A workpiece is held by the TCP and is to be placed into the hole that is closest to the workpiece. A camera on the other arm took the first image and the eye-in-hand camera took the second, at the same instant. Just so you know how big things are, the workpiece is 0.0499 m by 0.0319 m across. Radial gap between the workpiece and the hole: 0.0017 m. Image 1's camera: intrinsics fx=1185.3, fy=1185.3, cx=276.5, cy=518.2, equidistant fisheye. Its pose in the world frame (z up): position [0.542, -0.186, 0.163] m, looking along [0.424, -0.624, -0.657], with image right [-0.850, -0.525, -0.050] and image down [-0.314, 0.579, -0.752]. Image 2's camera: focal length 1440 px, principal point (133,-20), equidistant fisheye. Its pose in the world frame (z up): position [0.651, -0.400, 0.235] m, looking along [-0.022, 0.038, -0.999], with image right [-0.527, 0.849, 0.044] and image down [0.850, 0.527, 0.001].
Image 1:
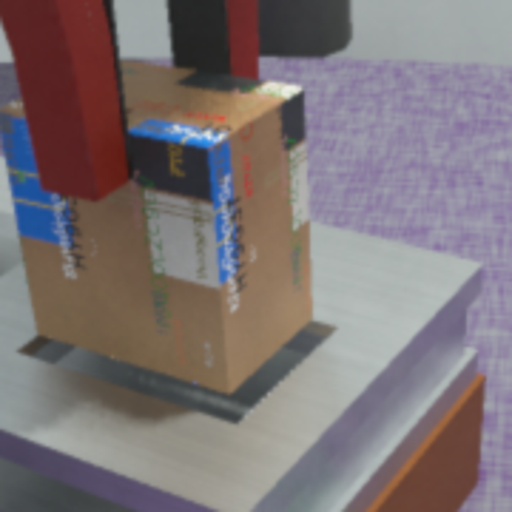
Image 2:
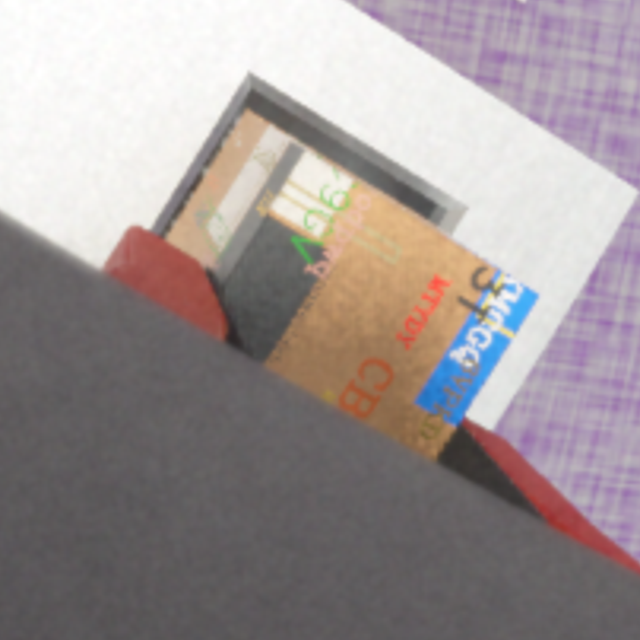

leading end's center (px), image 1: (173,326)
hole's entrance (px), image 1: (175,338)
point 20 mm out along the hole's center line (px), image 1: (165,256)
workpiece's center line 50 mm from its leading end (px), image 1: (149,107)
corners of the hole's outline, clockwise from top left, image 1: (28,349), (127,275), (326,329), (234,416)
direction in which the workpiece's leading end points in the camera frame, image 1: [0.05, 0.75, 0.66]
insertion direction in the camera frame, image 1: [0.05, 0.75, 0.66]
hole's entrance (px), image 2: (257,306)
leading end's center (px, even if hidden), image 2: (247,311)
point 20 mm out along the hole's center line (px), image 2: (276,339)
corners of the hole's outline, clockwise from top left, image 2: (252,88), (451,212), (260,509), (59,396)
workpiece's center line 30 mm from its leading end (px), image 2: (276,365)
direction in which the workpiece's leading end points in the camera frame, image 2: [-0.04, 0.00, 1.00]
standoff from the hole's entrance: 2.0 mm
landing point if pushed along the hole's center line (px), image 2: (245,308)
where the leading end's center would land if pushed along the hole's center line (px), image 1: (174,334)
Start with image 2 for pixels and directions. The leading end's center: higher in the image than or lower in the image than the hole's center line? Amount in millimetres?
lower, 0.3 mm
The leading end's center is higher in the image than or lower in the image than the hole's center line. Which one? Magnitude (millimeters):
lower, 0.3 mm
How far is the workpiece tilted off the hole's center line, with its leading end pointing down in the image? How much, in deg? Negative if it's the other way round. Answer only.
0
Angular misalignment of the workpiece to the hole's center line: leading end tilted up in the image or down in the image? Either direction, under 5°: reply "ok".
ok
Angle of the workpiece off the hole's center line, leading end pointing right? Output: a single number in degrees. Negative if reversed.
0
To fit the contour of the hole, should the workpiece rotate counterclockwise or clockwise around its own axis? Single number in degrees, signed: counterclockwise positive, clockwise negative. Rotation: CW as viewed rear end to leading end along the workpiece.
0
